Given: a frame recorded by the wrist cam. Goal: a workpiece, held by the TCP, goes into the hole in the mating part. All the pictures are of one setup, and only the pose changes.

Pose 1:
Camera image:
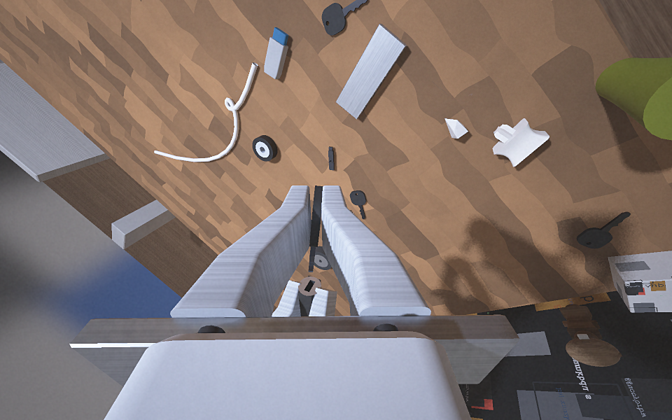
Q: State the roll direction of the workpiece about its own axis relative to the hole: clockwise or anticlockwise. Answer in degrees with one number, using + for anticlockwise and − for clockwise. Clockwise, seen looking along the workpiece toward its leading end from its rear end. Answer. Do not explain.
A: +23
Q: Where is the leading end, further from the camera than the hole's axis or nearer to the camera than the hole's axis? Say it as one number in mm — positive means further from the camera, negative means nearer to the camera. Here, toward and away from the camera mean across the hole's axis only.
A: +1.1
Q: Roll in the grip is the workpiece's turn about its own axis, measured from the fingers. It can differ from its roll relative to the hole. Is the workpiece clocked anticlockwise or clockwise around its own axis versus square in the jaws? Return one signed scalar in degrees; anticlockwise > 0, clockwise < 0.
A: 0
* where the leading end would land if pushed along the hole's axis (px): (311, 284)
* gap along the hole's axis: 11.2 mm

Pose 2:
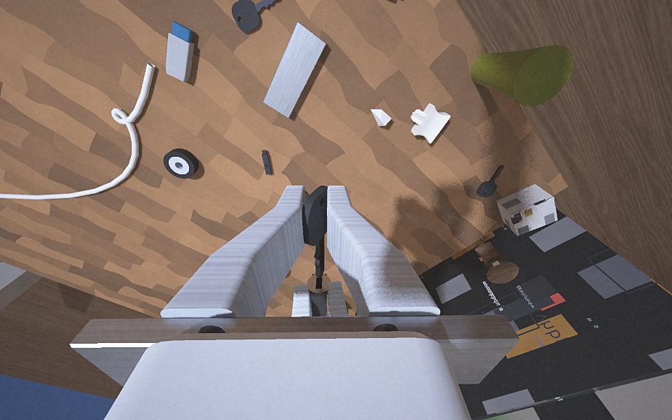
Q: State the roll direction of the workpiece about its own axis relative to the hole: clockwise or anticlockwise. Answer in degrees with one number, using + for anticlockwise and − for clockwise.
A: -25
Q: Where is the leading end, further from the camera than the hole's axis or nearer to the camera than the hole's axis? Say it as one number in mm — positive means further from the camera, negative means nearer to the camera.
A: -0.1
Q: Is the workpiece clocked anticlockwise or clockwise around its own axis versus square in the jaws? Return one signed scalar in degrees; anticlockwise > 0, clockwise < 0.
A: -25
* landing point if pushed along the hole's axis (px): (319, 283)
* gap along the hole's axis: 5.5 mm

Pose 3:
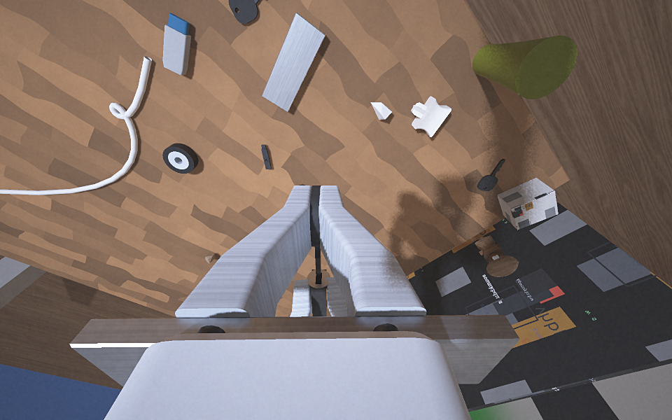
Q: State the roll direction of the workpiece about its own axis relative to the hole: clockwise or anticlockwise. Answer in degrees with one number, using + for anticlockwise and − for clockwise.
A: 0
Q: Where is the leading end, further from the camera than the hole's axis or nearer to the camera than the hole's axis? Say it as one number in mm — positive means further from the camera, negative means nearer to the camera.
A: 0.0
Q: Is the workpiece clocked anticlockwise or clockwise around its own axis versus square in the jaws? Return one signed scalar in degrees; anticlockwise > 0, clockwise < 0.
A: 0
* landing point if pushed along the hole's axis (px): (318, 278)
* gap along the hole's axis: 3.9 mm

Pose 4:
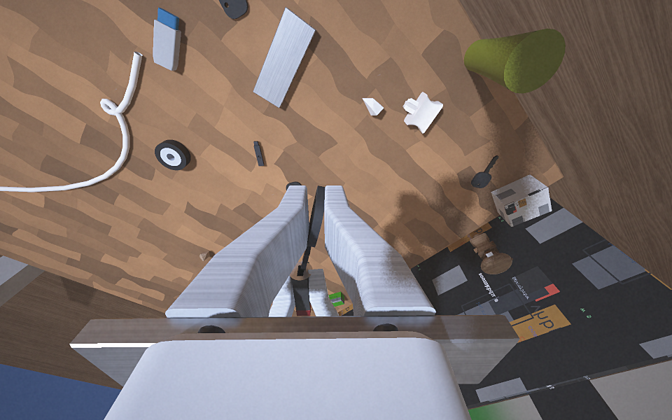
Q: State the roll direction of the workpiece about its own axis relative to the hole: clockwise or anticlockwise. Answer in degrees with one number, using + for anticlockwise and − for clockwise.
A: -1
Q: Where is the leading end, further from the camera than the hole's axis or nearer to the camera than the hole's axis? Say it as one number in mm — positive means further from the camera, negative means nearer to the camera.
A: +0.4
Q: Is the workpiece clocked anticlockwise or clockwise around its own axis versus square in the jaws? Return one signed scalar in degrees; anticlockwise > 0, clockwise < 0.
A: -1
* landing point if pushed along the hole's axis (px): (303, 269)
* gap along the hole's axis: 0.8 mm

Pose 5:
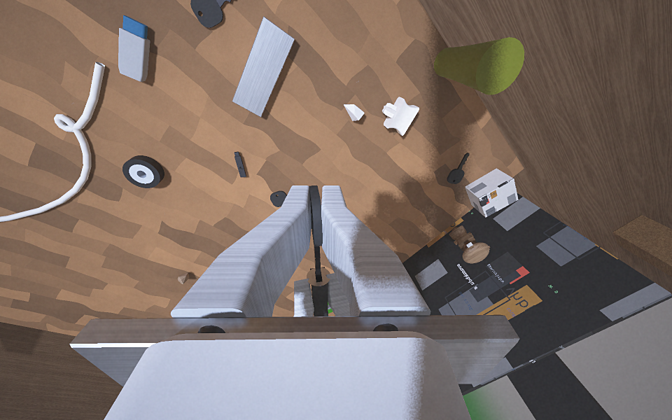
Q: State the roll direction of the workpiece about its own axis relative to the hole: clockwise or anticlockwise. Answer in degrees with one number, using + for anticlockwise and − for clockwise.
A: 0
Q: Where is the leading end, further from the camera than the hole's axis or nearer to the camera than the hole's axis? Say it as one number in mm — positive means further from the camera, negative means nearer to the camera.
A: 0.0
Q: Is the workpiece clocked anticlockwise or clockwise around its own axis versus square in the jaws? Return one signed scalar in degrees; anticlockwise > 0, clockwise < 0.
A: +8
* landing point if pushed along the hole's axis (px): (318, 276)
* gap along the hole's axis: 0.8 mm

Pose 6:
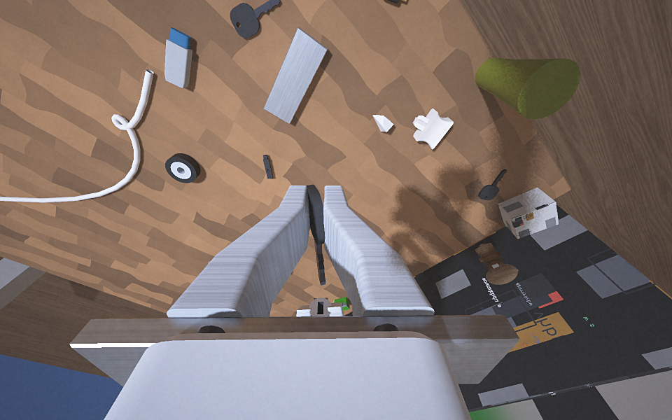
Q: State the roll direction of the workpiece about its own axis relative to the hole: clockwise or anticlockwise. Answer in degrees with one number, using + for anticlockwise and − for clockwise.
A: +16
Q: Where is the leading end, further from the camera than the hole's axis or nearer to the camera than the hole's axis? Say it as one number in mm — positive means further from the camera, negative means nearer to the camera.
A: -0.2
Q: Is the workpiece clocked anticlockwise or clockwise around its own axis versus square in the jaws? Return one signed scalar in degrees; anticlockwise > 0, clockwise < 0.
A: +15
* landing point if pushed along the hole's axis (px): (323, 308)
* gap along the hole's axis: 21.9 mm
